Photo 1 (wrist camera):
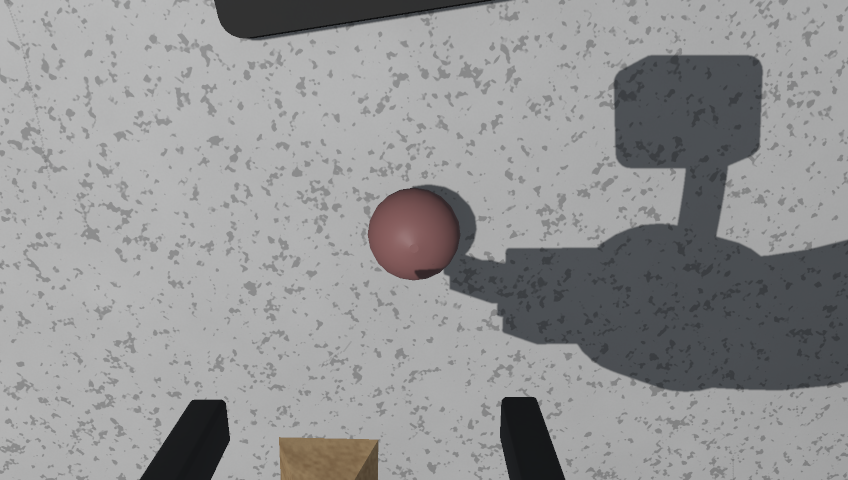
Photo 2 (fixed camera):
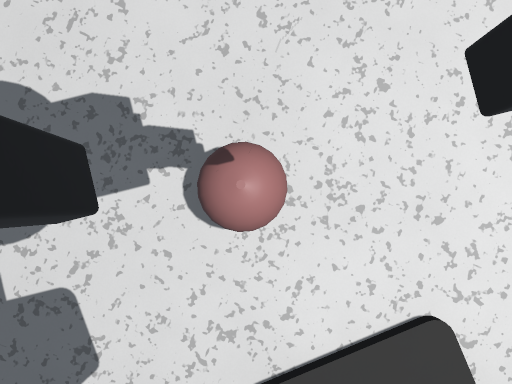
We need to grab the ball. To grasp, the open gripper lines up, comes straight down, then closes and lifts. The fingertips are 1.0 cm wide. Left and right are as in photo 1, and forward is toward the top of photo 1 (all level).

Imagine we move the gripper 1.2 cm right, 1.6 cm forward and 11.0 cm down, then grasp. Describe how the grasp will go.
The fingers miss it, and close on air.

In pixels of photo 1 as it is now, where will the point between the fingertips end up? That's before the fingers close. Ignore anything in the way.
[419, 204]

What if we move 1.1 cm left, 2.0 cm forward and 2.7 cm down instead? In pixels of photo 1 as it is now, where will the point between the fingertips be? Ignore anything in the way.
[322, 275]

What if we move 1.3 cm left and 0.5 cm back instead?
[299, 444]

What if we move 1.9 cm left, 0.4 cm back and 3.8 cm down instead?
[302, 348]

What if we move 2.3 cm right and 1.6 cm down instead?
[473, 375]
